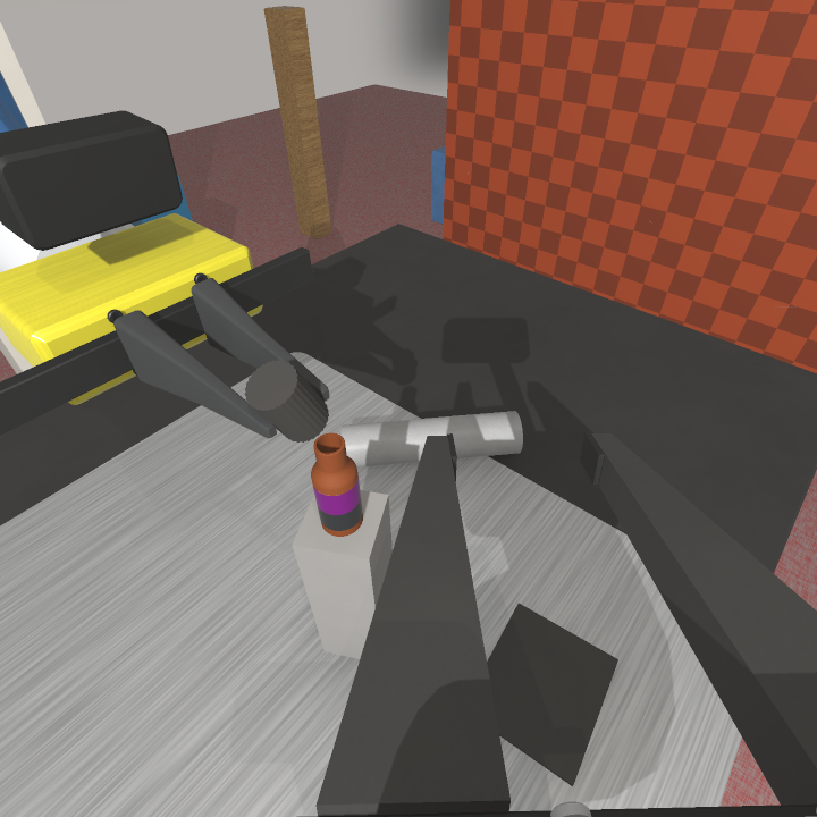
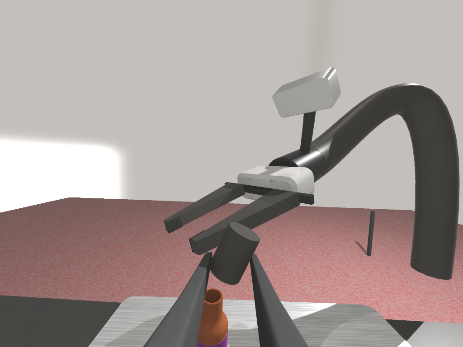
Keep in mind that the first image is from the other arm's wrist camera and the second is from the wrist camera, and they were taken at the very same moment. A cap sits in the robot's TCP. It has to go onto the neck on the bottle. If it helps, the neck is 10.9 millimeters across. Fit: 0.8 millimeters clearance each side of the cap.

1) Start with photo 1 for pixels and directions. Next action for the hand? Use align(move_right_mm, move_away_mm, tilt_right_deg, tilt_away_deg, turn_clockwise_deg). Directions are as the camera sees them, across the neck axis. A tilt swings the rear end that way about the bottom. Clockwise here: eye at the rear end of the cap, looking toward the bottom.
align(6.3, 1.4, 19, 15, 0)
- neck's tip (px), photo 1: (329, 443)
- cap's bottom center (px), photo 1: (305, 418)
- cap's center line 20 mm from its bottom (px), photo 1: (275, 389)
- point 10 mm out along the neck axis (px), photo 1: (325, 423)
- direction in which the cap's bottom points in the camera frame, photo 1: [0.26, 0.45, 0.85]
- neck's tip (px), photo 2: (212, 295)
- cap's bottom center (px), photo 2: (224, 271)
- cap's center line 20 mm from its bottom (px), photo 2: (242, 235)
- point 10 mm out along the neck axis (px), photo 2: (212, 277)
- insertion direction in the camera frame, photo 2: [-0.03, 1.00, 0.08]
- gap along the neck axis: 15 mm
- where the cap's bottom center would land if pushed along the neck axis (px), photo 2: (223, 299)
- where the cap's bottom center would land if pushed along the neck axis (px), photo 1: (311, 450)
